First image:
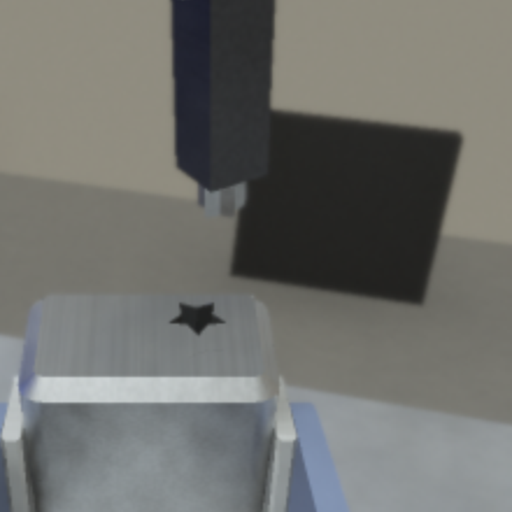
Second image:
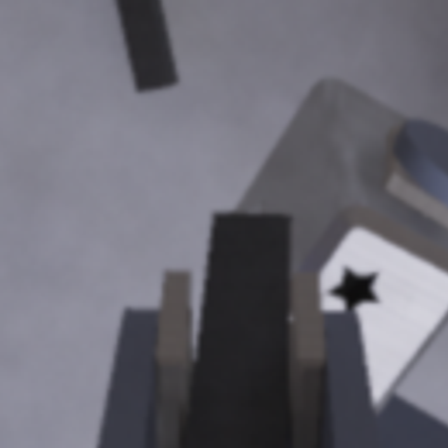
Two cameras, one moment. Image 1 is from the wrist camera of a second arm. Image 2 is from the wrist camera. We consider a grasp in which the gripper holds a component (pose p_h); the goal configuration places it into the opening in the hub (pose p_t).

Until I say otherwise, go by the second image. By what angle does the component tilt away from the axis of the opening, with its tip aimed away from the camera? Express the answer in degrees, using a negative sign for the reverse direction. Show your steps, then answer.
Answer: If it were straight, the component would be seen about 27° from end-on
It's seen about 28° from end-on
Its rear end leans 28 - 27 = 1° further from the camera, so its tip points nearer to the camera
Answer: -1
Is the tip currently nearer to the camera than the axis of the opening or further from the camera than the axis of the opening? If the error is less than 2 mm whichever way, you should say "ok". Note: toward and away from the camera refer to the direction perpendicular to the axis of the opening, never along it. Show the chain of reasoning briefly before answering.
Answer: The second image: tip at [253, 225], opening at [355, 289]
The first image: tip at [220, 208], opening at [197, 316]
Let g be the gap along the axis, d the offset away from the second image's camera, and s the offset to the right in the second image
s ≈ -10.6 mm
In the second image it looks -9.0 mm out along the axis: 0.5 g + 0.86 d + 0.06 s = -9.0
In the first image it looks 13.8 mm out along the axis: 0.81 g - 0.39 d - 0.44 s = 13.8
Solving: g = 5.2 mm, d = -12.7 mm
Answer: Nearer
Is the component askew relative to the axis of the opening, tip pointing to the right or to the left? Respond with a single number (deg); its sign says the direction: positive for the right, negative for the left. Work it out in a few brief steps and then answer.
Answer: Tip at [253, 225]
30 mm back along its center line: [242, 381]
If it were straight, that would be at [261, 374]
The difference has a component of 19.7 px to the left
At about 11.01 px/mm, that's 19.7 / 11.01 = 1.8 mm
Its rear end leans asin(1.8 / 30) = 3° that way, so its tip points to the right
Answer: 3
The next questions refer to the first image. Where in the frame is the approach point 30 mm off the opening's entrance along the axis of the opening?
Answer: [209, 58]
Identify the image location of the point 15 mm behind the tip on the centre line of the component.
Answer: [221, 90]
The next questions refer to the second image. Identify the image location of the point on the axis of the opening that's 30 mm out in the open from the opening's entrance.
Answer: [382, 439]
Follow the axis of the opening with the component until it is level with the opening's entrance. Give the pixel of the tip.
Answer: [252, 205]
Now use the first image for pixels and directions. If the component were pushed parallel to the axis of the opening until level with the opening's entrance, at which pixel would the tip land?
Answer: [218, 243]
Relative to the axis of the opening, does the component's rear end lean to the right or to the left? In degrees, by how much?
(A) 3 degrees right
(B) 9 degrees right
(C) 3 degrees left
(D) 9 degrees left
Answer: C
